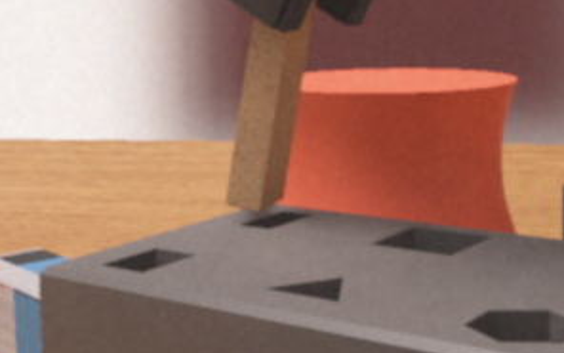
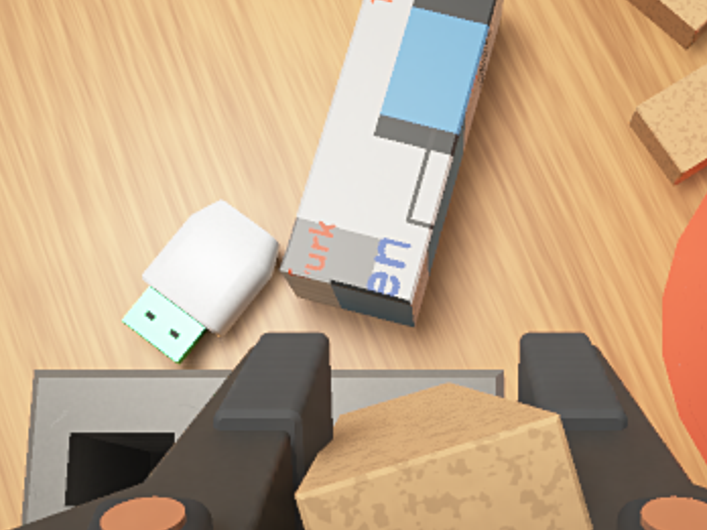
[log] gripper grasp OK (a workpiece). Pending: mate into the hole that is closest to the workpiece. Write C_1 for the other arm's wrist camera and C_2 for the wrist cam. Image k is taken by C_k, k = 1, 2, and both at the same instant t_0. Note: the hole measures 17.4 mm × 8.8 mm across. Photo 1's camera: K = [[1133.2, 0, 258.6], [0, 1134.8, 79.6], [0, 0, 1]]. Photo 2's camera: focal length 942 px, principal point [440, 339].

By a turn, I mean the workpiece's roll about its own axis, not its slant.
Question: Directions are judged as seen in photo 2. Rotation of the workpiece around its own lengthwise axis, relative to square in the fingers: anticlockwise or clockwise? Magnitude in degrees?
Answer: Anticlockwise, 17°

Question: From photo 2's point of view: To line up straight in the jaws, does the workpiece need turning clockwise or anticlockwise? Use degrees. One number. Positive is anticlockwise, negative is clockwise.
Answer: -17

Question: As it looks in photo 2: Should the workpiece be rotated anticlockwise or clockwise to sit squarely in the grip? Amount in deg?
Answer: Clockwise, 17°

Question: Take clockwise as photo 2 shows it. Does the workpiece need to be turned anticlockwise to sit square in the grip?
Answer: No

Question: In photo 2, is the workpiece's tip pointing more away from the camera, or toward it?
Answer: Away
